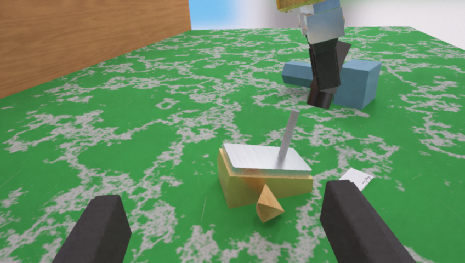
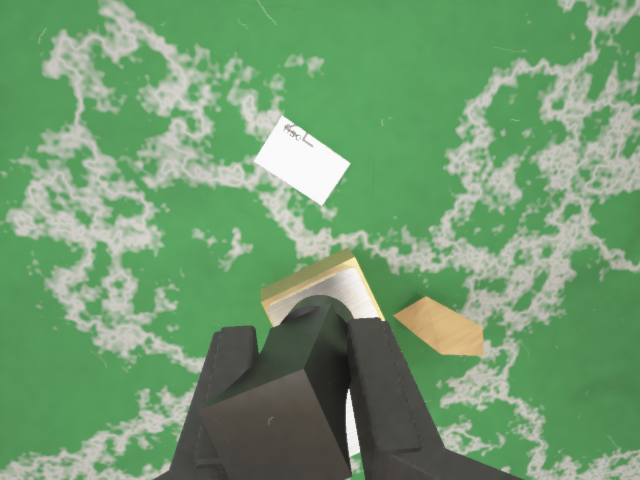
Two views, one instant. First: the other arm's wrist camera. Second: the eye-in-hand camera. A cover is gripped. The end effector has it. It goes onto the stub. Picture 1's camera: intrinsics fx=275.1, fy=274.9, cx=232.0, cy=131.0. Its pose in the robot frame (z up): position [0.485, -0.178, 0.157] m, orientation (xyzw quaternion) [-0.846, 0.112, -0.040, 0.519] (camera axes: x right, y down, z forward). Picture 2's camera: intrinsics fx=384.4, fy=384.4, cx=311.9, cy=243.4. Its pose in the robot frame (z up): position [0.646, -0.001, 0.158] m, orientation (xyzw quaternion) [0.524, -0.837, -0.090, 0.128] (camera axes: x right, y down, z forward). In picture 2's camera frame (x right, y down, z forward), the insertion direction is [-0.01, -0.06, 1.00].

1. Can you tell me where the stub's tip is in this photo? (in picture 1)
[296, 110]
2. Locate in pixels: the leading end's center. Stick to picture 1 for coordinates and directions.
[317, 106]
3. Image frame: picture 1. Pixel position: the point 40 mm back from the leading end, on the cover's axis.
[332, 56]
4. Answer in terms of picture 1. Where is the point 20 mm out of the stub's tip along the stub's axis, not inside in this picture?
[303, 86]
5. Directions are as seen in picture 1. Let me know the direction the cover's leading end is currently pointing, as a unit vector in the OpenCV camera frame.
[-0.22, 0.94, 0.25]
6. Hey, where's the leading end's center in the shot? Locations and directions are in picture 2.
[320, 329]
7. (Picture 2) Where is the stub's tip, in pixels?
[325, 377]
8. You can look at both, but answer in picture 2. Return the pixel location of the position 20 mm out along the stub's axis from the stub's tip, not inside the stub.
[329, 412]
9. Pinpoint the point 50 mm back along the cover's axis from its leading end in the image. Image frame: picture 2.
[274, 439]
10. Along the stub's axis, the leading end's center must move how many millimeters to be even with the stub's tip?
7 mm
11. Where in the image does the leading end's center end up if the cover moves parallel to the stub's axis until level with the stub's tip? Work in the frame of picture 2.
[320, 322]
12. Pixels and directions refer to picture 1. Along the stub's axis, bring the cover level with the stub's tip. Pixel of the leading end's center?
[314, 114]
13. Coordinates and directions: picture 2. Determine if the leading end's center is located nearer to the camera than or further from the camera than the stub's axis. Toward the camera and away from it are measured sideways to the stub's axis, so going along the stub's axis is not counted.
Nearer
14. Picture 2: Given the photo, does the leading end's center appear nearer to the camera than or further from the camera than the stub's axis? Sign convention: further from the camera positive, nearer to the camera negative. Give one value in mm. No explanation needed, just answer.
-16
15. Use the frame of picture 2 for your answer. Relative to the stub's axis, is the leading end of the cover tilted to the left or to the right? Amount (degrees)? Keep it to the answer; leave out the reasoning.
Right, 9 degrees
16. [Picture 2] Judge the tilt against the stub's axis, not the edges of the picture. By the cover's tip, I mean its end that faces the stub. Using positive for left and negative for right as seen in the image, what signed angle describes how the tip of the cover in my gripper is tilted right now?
-9°
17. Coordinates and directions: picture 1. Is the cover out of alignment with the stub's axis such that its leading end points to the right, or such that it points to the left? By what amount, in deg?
Right, 2 degrees
